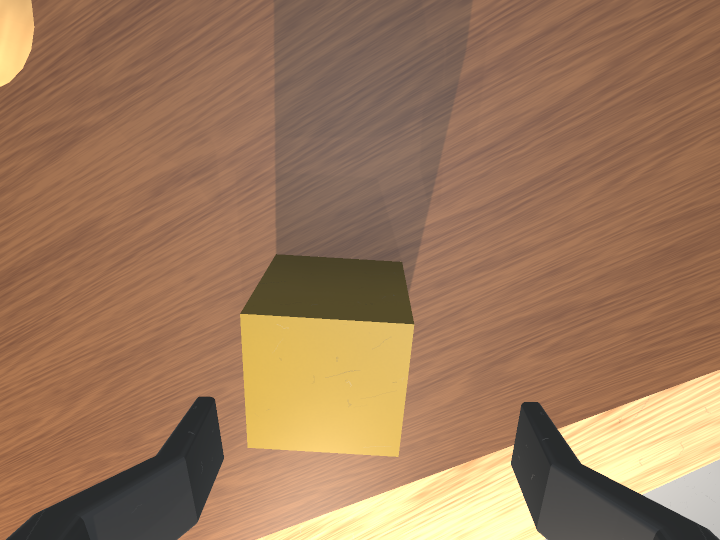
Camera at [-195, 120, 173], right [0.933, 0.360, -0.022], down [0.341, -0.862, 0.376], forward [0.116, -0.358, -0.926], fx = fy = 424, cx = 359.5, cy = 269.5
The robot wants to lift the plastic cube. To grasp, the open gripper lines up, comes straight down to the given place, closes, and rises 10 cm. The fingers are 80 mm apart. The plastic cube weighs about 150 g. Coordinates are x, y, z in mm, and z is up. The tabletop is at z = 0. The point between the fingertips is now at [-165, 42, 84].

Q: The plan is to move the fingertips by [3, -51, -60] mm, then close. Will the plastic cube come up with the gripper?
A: No

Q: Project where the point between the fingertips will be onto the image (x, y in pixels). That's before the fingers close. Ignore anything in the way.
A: [332, 419]

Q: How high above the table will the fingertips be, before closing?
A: 24 mm

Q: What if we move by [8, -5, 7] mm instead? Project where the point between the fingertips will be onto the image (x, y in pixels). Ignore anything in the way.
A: [388, 476]

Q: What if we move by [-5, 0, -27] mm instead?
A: [352, 366]
